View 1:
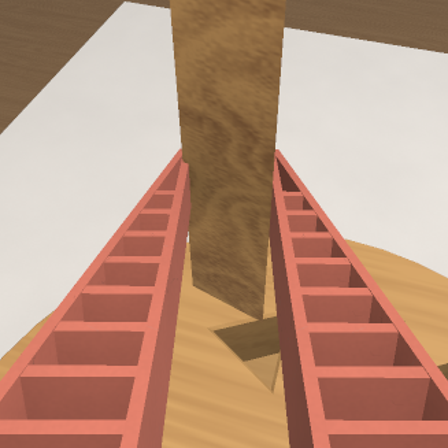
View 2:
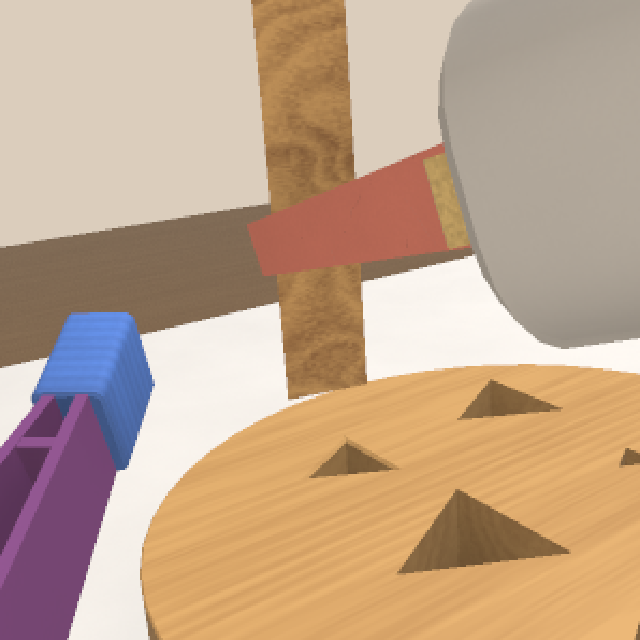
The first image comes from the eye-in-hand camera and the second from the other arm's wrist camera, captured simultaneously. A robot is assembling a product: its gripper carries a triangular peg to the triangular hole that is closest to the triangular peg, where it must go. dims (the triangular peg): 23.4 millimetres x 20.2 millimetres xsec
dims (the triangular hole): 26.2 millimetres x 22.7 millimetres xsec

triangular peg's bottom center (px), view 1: [238, 285]
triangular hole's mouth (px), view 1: [257, 341]
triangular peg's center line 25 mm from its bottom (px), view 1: [239, 233]
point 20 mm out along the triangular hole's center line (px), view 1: [260, 308]
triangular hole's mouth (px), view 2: [349, 461]
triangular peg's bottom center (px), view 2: [320, 383]
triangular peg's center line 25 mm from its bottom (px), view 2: [314, 300]
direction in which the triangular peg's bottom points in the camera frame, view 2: [0.02, 0.93, 0.36]
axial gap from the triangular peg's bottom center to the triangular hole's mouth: 27 mm
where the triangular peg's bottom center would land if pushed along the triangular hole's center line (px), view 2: [327, 467]
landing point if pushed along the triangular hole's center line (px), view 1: [237, 332]

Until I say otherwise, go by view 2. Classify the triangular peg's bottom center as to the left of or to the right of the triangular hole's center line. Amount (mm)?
left, 7 mm

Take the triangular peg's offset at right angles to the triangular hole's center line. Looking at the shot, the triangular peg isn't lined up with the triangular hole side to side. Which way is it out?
Left

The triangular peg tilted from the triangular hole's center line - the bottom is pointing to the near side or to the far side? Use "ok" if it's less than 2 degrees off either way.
ok

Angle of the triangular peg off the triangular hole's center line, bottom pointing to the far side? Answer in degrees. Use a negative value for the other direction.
1

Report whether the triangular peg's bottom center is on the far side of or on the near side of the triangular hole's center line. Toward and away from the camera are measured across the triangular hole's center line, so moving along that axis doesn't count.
near side

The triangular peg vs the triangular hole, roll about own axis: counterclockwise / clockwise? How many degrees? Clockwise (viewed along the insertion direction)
counterclockwise, 16 degrees

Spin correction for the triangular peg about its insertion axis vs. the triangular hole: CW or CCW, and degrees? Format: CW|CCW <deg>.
CW 16
